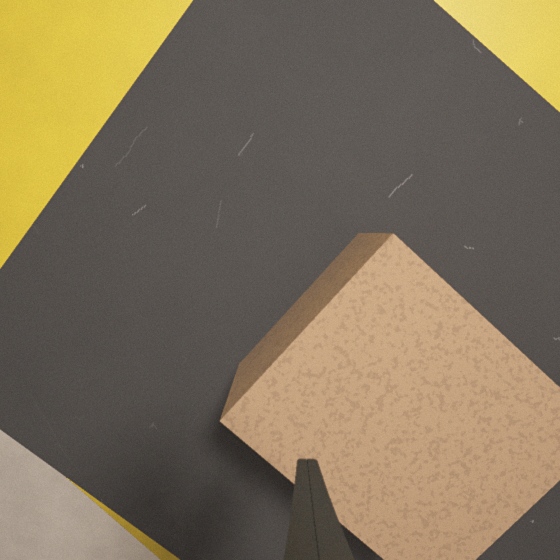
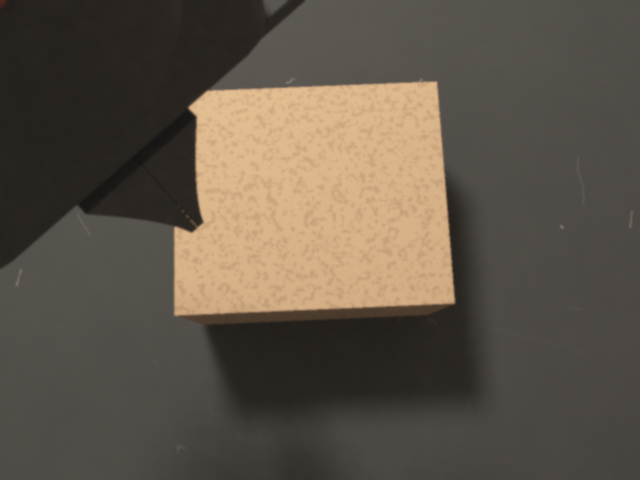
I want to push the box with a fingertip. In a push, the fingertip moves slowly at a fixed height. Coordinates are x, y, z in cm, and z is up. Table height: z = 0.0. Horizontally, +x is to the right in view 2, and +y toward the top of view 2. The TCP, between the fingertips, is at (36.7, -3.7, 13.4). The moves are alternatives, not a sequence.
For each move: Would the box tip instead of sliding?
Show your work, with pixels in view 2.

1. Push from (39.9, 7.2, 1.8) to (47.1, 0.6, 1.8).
Center of mass: (311, 212)
Path: (287, 92) to (404, 195)
The push is 1.8 cm up, and the edge of the base is 6.8 cm past the center of mass.
Tipping takes table friction over about 3.8, and most tables have less.
Answer: No.

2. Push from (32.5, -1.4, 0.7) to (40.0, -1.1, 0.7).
Center of mass: (311, 212)
Path: (165, 230) to (287, 225)
The push is 0.7 cm up, and the edge of the base is 6.9 cm past the center of mass.
Tipping takes table friction over about 9.9, and most tables have less.
Answer: No.

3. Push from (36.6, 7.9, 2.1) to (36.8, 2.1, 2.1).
Center of mass: (311, 212)
Path: (233, 79) to (235, 169)
The push is 2.1 cm up, and the edge of the base is 6.6 cm past the center of mass.
Tipping takes table friction over about 3.1, and most tables have less.
Answer: No.

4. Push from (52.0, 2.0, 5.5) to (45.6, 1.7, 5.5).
Center of mass: (311, 212)
Path: (500, 153) to (384, 158)
The push is 5.5 cm up, and the edge of the base is 7.1 cm past the center of mass.
Tipping takes table friction over about 1.3, and most tables have less.
Answer: No.

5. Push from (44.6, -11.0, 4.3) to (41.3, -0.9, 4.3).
Center of mass: (311, 212)
Path: (368, 392) to (308, 208)
The push is 4.3 cm up, and the edge of the base is 6.8 cm past the center of mass.
Tipping takes table friction over about 1.6, and most tables have less.
Answer: No.
